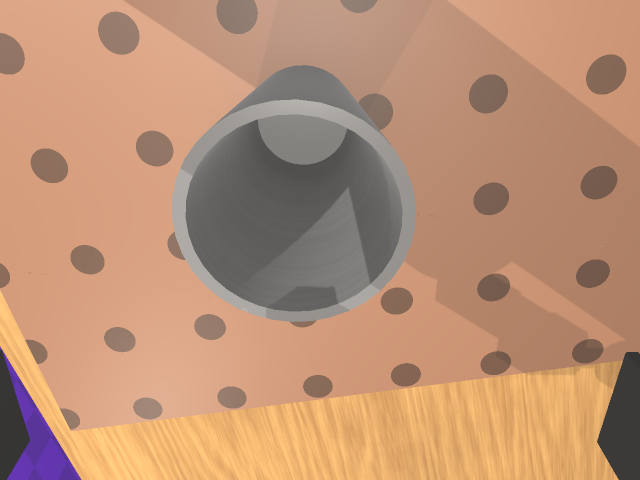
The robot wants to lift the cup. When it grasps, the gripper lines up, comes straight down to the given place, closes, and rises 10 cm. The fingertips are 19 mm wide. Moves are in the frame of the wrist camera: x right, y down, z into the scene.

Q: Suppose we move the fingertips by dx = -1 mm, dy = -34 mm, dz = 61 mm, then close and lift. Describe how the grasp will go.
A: It's held firmly, and lifts cleanly.
